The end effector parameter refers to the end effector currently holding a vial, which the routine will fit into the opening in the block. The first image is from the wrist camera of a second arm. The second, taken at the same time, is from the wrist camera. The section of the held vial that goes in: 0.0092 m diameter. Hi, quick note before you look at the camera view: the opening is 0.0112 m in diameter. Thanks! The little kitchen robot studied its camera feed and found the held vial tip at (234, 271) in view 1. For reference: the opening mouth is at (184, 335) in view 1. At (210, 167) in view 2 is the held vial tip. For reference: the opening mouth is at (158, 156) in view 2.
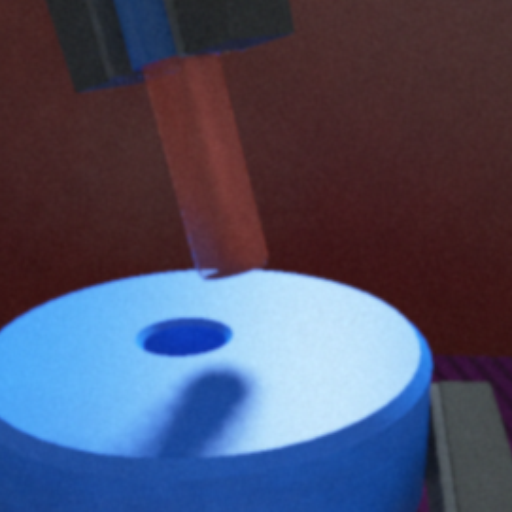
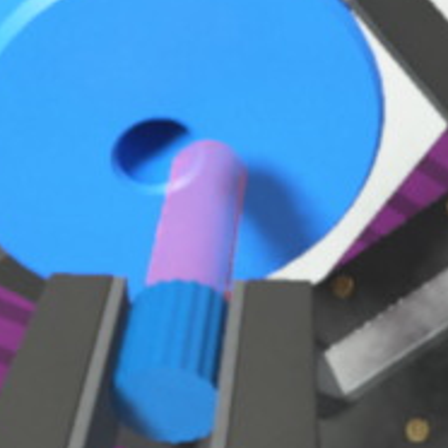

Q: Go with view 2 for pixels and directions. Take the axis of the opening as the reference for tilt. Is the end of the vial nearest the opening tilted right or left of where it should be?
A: right
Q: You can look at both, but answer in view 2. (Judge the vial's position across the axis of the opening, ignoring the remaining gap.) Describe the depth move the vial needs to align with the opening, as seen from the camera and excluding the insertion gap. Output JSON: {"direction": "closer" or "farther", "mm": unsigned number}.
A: {"direction": "farther", "mm": 3.1}
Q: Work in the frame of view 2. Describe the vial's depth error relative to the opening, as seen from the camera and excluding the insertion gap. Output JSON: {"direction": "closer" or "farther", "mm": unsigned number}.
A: {"direction": "closer", "mm": 3.1}
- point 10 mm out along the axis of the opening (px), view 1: (179, 264)
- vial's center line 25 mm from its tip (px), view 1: (183, 74)
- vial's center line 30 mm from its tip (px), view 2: (178, 339)
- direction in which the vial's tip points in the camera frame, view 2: [0.04, -0.60, 0.80]
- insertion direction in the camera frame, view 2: [-0.23, -0.58, 0.79]
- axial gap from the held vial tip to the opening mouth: 9.3 mm
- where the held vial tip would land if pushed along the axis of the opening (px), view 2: (199, 127)
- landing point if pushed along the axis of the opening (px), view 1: (236, 337)
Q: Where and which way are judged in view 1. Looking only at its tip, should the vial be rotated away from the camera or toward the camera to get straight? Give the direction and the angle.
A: Away from the camera, 10.2°
